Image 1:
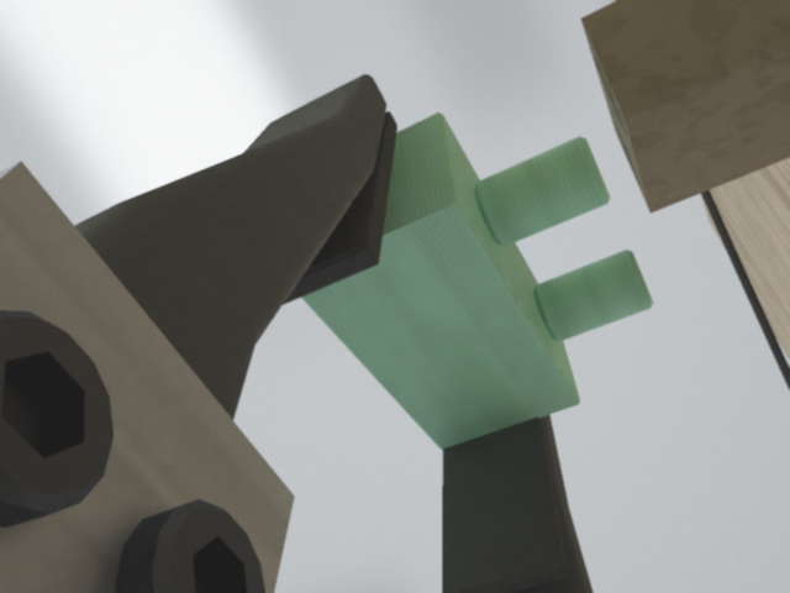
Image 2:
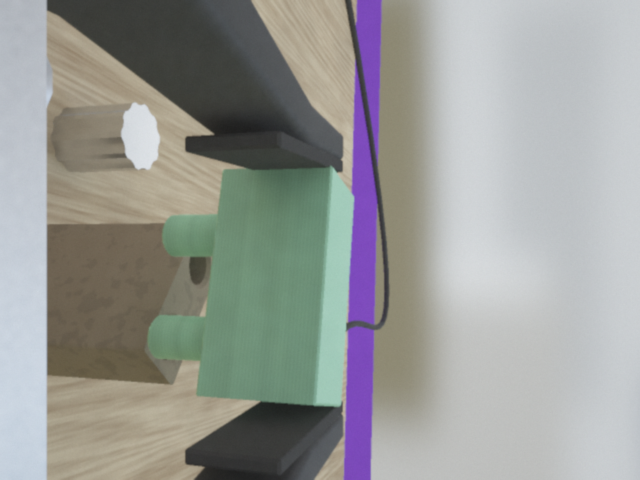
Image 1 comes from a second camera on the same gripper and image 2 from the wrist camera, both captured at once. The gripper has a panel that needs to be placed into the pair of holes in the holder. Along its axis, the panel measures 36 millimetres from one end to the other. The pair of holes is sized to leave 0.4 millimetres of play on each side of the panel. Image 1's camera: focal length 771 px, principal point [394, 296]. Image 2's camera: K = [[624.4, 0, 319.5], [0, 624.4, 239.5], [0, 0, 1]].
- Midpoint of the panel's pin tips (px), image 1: [622, 226]
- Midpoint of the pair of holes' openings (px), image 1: [619, 127]
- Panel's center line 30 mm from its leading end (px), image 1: [408, 312]
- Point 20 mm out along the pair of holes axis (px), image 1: [487, 186]
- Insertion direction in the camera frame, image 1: [0.89, -0.36, -0.29]
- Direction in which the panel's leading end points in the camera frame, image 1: [0.88, -0.36, -0.29]
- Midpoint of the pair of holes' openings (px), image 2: [186, 300]
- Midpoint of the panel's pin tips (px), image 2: [164, 285]
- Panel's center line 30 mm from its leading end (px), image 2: [305, 287]
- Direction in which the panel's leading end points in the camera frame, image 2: [-0.96, 0.00, 0.29]
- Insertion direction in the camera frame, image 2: [-0.96, 0.00, 0.29]
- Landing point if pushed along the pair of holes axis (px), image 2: [144, 284]
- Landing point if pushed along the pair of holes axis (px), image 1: [659, 211]
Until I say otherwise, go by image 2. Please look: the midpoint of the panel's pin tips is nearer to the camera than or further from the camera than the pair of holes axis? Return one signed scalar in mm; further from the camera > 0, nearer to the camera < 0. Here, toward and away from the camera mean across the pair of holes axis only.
-17.6
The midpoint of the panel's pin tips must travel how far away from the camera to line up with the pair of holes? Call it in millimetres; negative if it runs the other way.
17.6
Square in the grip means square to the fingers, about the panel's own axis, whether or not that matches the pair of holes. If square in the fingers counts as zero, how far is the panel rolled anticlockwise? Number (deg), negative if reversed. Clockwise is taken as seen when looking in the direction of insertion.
-15.0
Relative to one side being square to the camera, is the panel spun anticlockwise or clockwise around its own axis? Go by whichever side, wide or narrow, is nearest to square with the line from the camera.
Clockwise
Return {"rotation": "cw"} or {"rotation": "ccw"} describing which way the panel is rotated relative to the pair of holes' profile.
{"rotation": "ccw"}
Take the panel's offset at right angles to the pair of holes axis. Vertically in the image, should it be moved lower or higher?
Lower
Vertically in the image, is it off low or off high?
High
